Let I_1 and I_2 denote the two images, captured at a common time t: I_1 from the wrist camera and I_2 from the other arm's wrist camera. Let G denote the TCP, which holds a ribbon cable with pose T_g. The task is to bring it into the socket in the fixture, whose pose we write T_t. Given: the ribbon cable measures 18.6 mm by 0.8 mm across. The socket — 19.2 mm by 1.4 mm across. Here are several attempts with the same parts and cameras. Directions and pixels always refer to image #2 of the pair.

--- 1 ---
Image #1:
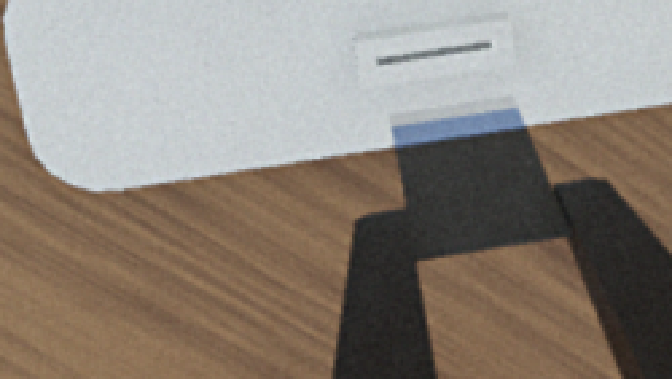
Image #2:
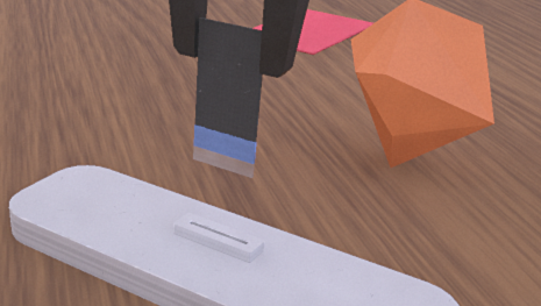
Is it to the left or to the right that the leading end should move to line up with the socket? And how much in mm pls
0.0 mm
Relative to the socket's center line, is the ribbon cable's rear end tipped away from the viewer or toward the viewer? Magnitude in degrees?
0°
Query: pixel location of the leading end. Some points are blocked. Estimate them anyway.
(222, 167)
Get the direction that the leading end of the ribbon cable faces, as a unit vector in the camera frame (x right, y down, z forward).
[-0.02, 0.82, 0.57]

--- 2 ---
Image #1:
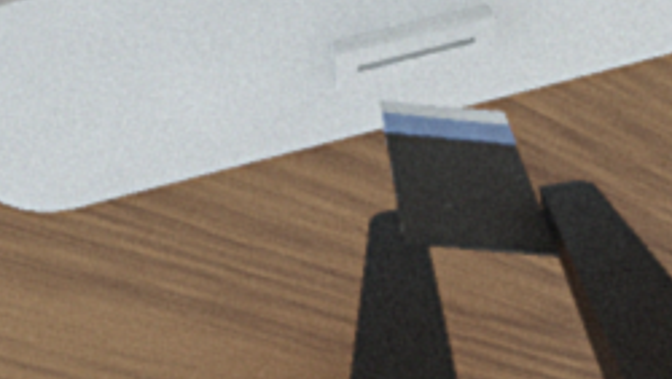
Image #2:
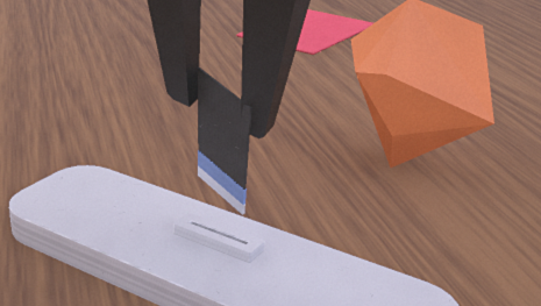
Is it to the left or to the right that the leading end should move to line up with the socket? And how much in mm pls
0.0 mm
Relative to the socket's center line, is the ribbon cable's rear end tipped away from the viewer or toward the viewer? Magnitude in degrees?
toward, 21°
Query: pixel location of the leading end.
(220, 193)
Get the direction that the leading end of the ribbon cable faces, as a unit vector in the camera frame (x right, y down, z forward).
[0.04, 0.57, 0.82]

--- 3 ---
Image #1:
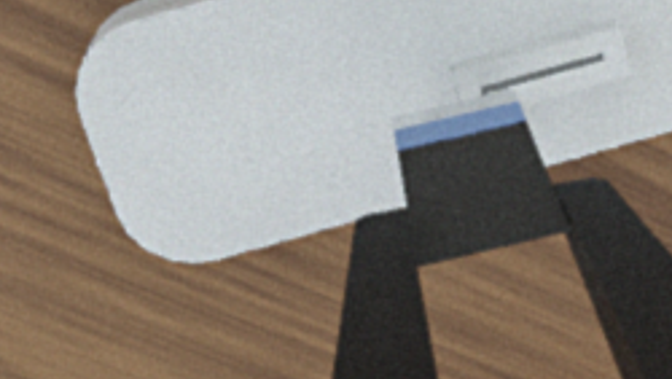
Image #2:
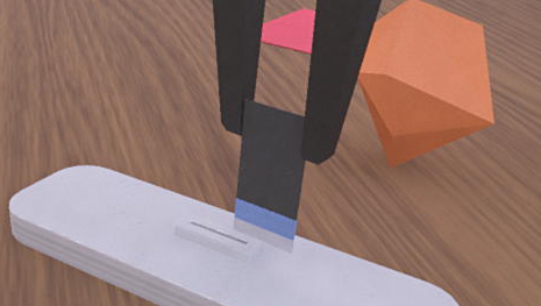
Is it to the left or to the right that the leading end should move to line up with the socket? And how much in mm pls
left, 12.3 mm
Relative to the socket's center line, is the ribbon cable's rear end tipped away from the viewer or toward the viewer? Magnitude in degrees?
0°
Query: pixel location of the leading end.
(262, 240)
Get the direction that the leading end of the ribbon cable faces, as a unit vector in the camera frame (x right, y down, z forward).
[-0.03, 0.82, 0.57]

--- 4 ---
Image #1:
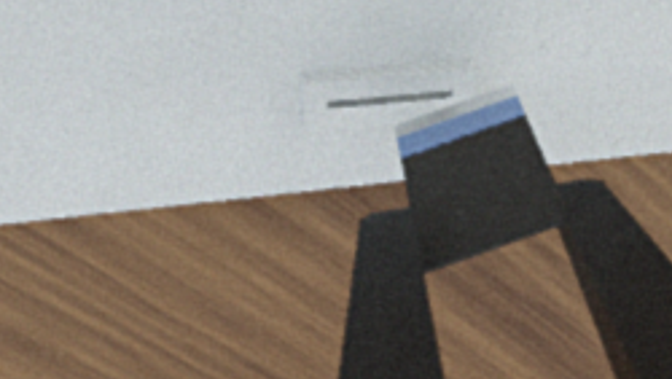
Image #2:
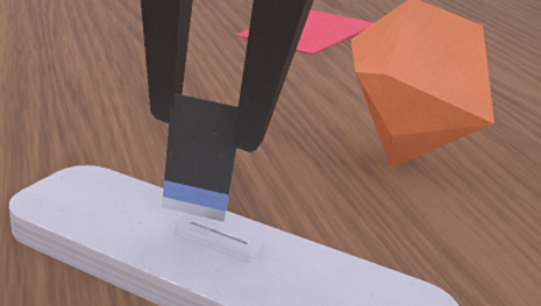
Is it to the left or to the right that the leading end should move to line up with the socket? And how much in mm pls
right, 7.5 mm
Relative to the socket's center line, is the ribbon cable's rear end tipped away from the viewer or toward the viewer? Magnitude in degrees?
toward, 11°
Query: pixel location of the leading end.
(193, 213)
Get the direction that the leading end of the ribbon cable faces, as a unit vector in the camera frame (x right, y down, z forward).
[-0.07, 0.69, 0.72]
